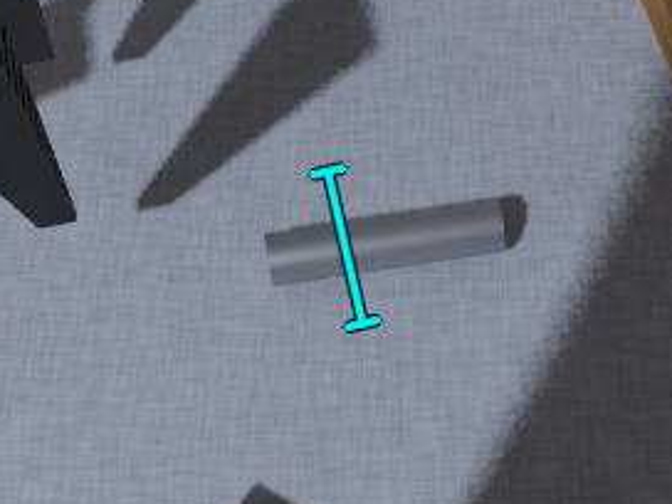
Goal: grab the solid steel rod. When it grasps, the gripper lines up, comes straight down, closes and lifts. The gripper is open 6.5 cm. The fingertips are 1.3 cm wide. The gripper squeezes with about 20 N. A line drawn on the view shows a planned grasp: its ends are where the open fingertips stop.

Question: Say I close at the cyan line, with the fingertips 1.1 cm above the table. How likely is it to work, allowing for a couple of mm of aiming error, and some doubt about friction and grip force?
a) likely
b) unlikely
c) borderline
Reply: a
